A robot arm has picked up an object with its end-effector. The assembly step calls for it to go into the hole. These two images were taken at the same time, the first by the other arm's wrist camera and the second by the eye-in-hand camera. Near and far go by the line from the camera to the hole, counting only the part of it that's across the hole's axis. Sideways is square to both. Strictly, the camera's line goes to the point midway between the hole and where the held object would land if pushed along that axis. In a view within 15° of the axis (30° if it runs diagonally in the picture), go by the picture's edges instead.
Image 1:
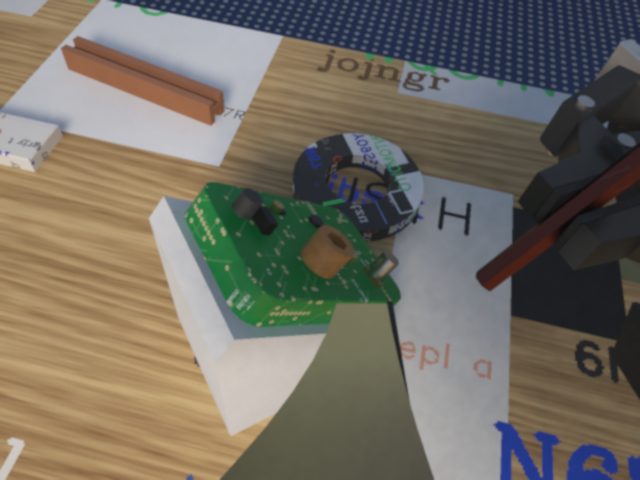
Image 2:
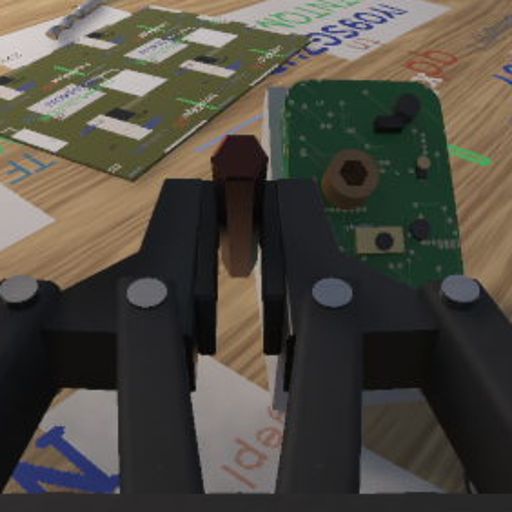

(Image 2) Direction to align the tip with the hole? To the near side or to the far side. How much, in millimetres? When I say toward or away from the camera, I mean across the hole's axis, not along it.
33.5 mm to the far side

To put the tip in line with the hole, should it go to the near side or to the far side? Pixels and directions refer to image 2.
far side

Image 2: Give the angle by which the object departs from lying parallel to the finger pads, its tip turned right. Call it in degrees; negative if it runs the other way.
0

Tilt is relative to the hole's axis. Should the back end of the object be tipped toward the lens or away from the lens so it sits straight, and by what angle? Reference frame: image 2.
Away from the lens, 2°

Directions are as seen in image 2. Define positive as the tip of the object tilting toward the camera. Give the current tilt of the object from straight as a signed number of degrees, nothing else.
-2
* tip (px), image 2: (239, 263)
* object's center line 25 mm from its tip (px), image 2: (239, 225)
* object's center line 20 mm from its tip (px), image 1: (545, 233)
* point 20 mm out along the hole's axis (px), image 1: (387, 185)
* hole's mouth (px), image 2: (353, 173)
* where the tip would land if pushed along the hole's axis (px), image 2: (234, 280)
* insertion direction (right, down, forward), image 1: [-0.60, 0.68, 0.42]
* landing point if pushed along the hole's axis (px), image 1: (439, 320)

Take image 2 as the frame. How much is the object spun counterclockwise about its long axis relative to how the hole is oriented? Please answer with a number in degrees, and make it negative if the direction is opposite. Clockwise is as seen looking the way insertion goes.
-1
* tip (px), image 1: (482, 282)
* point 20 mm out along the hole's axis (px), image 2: (376, 136)
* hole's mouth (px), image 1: (337, 240)

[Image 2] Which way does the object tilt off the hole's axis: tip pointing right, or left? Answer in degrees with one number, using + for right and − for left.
3

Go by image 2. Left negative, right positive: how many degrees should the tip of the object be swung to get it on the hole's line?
-3°
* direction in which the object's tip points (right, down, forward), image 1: [-0.63, 0.63, 0.45]
